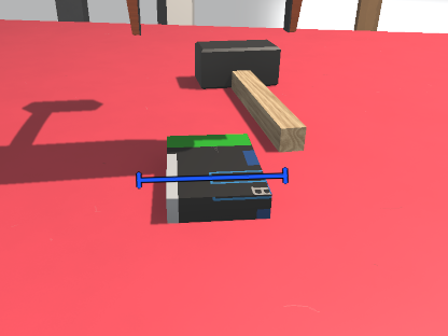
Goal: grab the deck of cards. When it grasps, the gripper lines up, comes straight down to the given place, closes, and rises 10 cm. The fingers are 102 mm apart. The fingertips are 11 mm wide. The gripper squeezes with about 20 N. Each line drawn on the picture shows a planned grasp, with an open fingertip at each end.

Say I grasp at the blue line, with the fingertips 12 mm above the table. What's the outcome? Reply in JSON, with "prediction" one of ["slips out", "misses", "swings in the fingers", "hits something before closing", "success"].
{"prediction": "success"}
